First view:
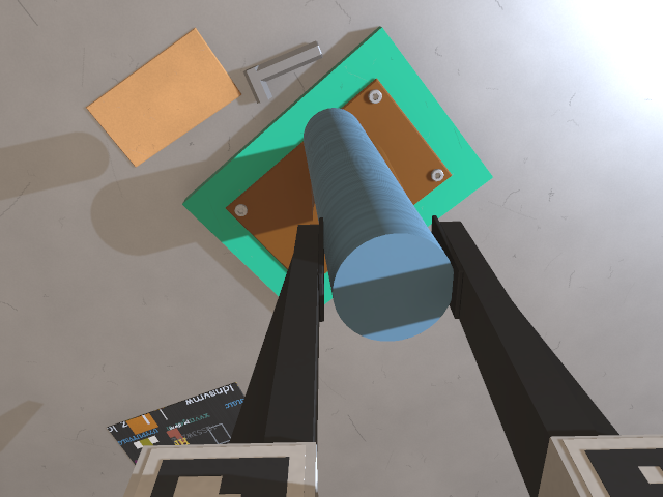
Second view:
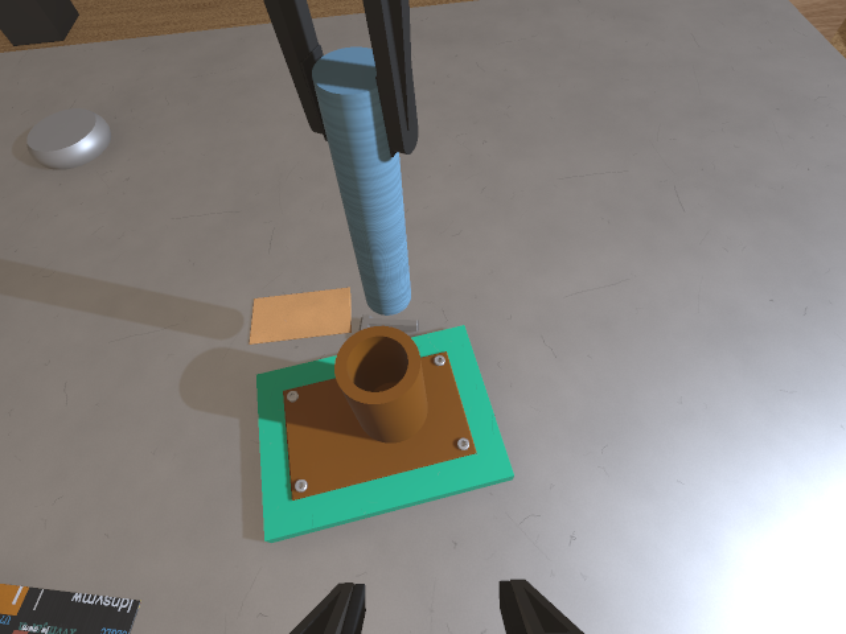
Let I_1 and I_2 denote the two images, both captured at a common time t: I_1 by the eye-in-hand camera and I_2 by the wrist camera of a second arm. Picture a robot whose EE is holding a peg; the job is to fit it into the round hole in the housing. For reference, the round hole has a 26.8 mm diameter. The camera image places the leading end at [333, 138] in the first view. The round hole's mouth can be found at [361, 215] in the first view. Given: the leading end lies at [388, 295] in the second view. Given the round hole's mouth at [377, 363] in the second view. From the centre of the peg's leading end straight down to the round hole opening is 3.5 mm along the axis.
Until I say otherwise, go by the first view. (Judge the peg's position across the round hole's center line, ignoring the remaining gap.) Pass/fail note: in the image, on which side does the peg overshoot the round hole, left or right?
Left
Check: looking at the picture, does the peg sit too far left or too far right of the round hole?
Too far left
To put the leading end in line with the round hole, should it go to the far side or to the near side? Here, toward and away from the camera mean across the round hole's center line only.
Far side
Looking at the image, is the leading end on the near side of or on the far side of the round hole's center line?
Near side
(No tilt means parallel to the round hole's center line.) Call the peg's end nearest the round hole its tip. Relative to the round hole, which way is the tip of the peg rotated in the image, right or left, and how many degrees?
Left, 2.4 degrees
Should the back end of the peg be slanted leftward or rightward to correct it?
It should be slanted leftward.
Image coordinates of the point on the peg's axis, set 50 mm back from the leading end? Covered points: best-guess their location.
[351, 182]
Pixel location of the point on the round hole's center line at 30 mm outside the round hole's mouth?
[370, 249]
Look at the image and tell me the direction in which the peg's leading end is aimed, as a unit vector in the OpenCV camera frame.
[-0.09, -0.42, 0.90]
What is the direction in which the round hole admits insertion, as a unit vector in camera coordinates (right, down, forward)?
[-0.05, -0.43, 0.90]
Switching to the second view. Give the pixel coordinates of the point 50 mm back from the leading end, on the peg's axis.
[376, 221]
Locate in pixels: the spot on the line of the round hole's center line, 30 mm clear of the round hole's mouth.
[365, 328]
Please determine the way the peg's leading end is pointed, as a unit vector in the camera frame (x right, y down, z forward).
[0.03, 0.51, 0.86]
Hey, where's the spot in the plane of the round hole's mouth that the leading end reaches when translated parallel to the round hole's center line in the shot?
[389, 300]
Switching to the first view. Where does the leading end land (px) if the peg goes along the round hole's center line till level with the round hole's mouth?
[332, 135]
